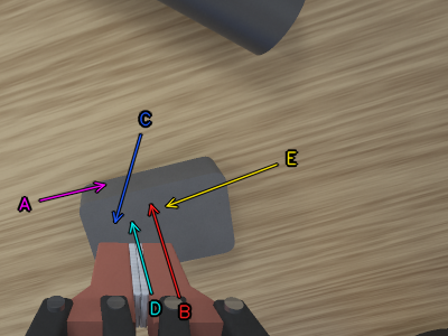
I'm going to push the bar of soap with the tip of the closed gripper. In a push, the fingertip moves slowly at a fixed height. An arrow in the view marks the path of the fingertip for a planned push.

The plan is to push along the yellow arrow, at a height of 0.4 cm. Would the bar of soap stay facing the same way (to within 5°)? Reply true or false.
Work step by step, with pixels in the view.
The push goes from [277, 164] to [167, 206].
In the view, it goes mostly left.
The center of mass is at [155, 218]. Projected to the push's height, it's at [154, 211].
The push's line passes through the center of mass.
Pushing left, through the center of mass, slides it with almost no turn.
Answer: true
